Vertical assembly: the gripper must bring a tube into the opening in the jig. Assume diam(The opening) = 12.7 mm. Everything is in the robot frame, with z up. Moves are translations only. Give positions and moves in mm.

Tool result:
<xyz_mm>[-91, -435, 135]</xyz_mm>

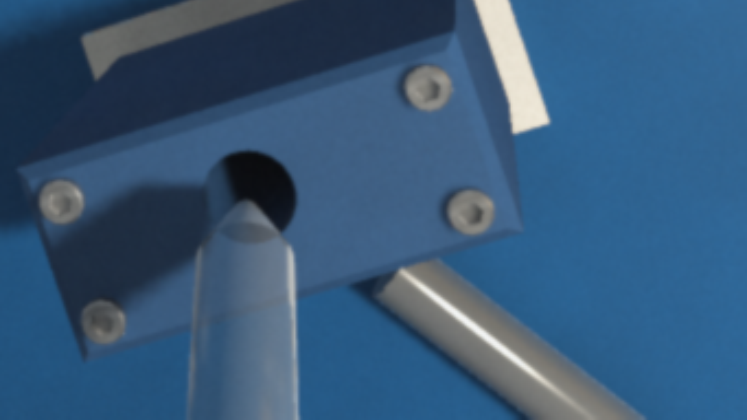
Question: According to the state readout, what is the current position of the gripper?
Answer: [-91, -435, 135]

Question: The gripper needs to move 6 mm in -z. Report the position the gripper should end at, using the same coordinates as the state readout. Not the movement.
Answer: [-91, -435, 129]
